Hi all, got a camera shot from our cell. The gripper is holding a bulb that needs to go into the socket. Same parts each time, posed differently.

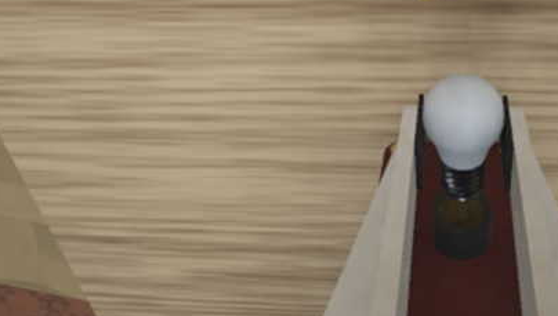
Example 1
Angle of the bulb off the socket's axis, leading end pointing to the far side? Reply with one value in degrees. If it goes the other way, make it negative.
-1
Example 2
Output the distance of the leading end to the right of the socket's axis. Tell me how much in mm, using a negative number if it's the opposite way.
0.0
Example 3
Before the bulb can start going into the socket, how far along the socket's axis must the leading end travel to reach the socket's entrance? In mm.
9.3 mm

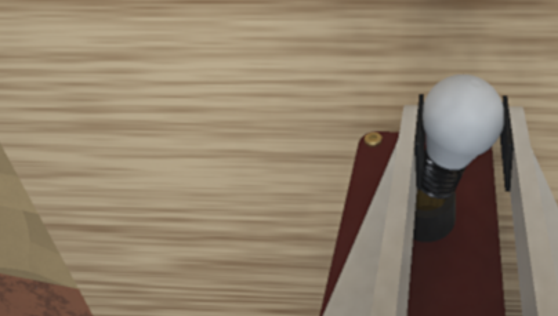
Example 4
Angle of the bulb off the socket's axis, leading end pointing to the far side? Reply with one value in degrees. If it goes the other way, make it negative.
+1
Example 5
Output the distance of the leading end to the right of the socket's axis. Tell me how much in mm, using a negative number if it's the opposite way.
+2.7
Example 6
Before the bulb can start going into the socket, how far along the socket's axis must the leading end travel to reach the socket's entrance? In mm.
12.8 mm

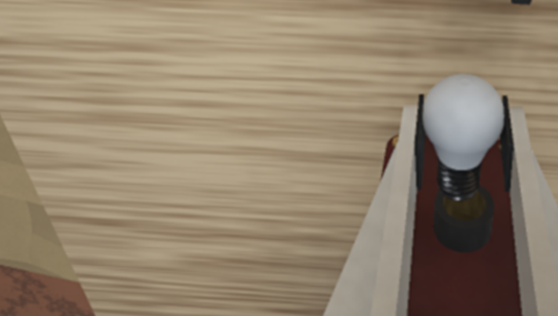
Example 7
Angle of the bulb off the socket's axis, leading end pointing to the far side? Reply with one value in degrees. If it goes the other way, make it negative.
0
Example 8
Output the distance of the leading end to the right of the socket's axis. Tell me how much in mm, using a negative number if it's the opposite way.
-2.3
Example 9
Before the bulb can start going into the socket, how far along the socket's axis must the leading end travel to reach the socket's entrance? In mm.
10.7 mm

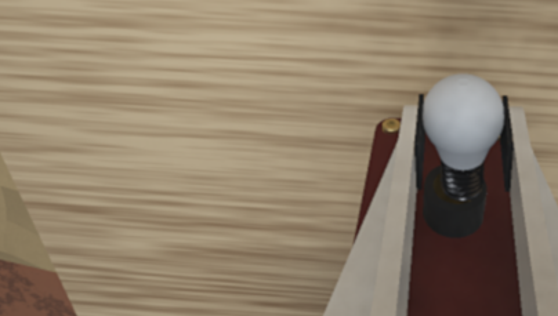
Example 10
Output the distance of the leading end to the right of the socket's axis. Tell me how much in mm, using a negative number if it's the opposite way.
+1.8
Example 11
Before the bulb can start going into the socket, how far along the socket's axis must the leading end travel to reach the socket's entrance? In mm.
0.5 mm

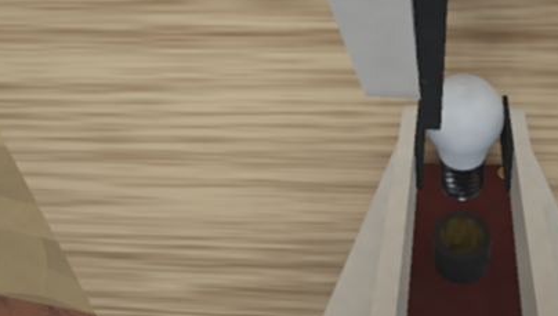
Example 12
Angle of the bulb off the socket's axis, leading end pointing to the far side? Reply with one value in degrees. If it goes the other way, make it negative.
0
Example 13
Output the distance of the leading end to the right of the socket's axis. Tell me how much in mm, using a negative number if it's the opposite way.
0.0
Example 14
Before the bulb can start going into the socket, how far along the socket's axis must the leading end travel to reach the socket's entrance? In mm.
20.2 mm

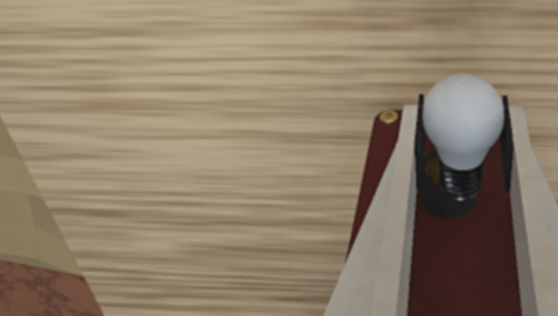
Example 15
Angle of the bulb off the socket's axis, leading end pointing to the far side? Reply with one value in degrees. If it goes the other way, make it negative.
0
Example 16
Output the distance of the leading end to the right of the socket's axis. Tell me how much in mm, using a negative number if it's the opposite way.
+3.7
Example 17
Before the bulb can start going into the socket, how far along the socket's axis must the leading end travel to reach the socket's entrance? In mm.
1.2 mm
